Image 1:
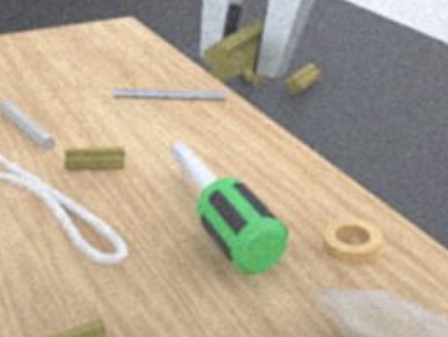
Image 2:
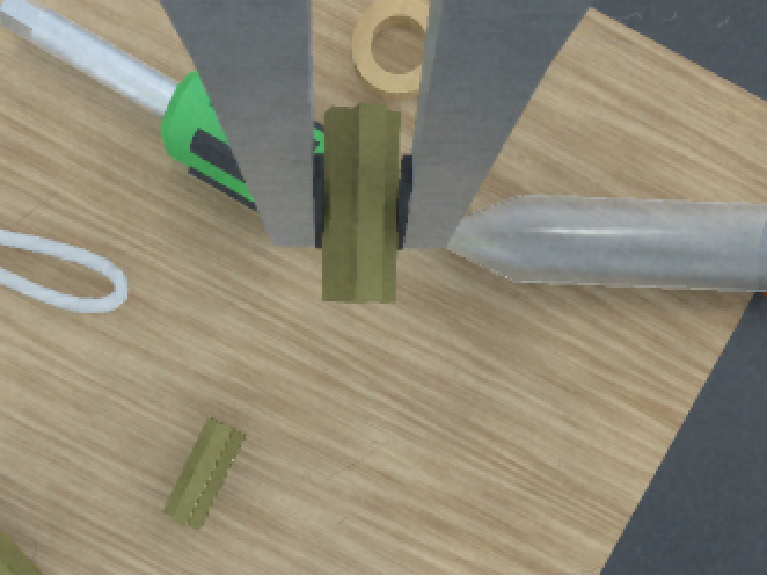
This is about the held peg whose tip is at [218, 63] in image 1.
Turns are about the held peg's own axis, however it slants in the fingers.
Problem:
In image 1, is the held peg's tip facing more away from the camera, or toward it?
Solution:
Toward

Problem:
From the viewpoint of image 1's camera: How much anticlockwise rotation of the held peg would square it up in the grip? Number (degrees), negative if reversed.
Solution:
15

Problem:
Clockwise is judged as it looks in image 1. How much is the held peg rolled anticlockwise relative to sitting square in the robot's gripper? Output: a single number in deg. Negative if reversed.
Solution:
-15

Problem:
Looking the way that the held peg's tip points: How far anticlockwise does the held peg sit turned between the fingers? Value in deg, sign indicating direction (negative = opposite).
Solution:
15
